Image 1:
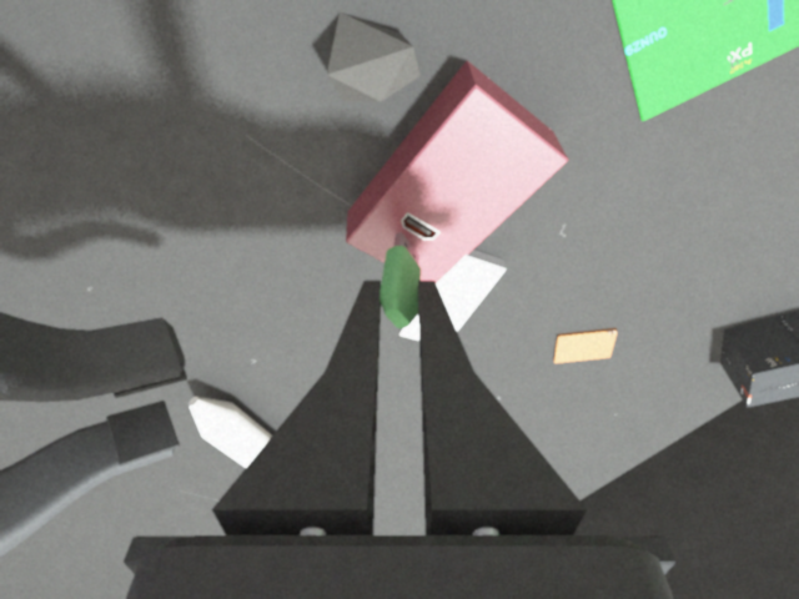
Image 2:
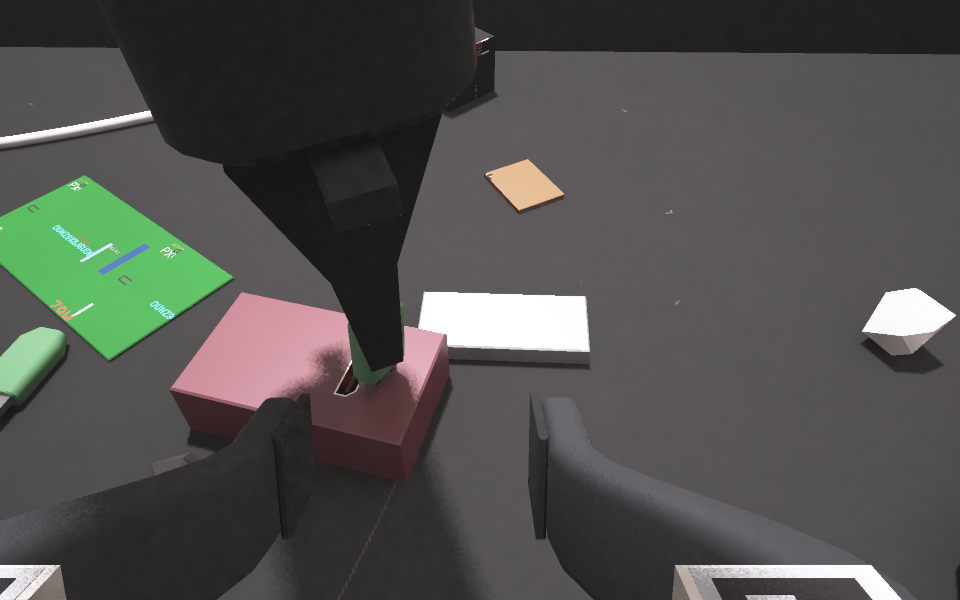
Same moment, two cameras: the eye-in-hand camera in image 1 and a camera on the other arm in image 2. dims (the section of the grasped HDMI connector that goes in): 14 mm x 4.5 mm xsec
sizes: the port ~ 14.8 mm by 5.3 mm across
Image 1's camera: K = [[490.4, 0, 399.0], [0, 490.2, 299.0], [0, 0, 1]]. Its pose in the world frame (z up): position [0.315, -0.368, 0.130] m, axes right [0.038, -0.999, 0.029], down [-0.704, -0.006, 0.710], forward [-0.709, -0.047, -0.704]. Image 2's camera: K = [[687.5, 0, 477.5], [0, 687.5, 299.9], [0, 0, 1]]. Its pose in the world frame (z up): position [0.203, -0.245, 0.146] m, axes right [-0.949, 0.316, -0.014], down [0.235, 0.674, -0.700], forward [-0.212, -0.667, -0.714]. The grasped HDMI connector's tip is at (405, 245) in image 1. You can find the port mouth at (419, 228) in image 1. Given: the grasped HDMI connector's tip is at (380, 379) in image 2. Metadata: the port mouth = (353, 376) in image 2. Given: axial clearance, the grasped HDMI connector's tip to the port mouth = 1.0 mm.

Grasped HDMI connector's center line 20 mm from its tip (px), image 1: (401, 281)
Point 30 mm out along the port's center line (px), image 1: (424, 281)
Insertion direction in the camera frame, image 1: [-0.03, -0.71, 0.70]
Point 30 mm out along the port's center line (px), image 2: (338, 309)
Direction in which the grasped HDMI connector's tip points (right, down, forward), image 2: [-0.07, 0.63, 0.77]
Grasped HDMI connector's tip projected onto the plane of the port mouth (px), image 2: (380, 381)
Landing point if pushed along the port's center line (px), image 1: (405, 243)
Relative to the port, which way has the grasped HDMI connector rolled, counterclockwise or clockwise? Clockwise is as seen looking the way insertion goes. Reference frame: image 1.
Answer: Clockwise
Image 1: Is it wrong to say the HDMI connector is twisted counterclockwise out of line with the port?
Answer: Yes
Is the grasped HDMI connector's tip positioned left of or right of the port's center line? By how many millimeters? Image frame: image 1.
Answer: 5.7 mm left
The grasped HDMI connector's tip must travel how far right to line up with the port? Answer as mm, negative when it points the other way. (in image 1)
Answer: 5.7
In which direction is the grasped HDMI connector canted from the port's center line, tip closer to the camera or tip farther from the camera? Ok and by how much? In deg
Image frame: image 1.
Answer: 2 degrees closer
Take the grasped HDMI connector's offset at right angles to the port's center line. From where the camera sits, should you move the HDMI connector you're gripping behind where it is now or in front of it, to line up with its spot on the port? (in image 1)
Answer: In front
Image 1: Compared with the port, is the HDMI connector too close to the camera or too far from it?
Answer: Too far
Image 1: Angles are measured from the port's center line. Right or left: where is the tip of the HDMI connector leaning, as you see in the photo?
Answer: right
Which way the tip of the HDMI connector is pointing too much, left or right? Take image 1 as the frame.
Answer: It points too much to the right.
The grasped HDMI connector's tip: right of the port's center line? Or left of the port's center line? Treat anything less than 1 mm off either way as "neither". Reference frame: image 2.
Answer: Right
